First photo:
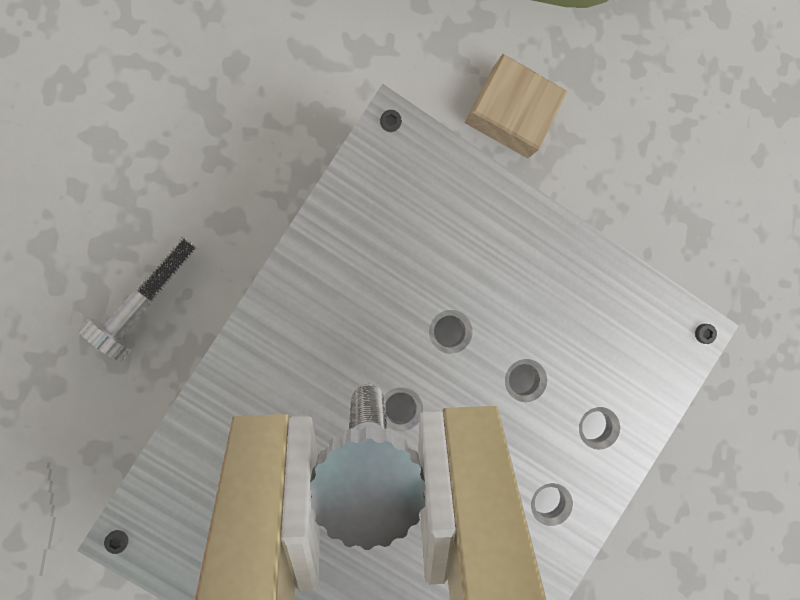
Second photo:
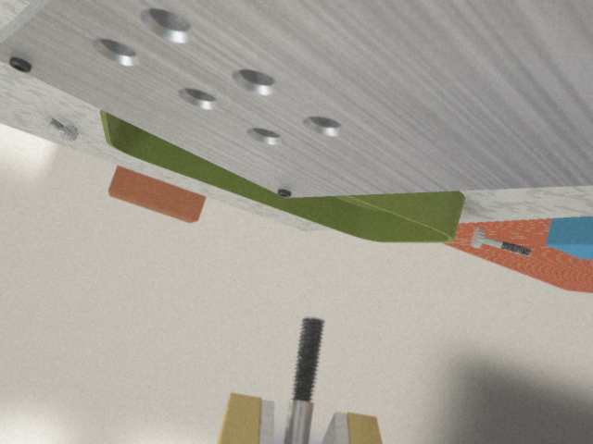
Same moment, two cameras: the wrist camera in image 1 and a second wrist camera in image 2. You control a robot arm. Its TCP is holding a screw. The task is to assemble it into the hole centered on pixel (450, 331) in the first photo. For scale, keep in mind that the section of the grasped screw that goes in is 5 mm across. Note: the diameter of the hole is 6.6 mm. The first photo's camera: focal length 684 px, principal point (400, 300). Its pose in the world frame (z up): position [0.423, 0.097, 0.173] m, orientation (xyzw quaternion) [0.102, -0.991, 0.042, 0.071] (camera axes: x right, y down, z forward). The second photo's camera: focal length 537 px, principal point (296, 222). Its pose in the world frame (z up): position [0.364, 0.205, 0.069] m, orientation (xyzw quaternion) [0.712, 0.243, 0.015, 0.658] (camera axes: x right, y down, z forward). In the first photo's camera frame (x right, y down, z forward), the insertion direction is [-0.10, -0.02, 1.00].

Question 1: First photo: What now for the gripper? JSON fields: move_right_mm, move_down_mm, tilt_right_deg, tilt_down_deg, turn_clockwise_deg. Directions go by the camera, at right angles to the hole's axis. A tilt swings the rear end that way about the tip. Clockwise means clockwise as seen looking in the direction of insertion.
{"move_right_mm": 18.8, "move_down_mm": -7.4, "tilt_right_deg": 3, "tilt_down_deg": -8, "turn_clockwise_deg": 0}
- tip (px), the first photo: (368, 399)
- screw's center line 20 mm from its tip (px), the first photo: (368, 451)
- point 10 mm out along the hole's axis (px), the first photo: (459, 335)
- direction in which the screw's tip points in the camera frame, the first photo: [-0.05, -0.16, 0.99]
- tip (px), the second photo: (313, 318)
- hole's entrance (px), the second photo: (265, 136)
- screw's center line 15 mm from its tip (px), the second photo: (302, 394)
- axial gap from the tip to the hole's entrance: 37.9 mm
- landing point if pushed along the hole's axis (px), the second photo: (351, 150)
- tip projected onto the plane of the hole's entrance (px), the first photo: (358, 369)
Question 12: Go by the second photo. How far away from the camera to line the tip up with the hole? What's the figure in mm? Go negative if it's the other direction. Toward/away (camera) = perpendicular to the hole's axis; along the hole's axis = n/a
4.8
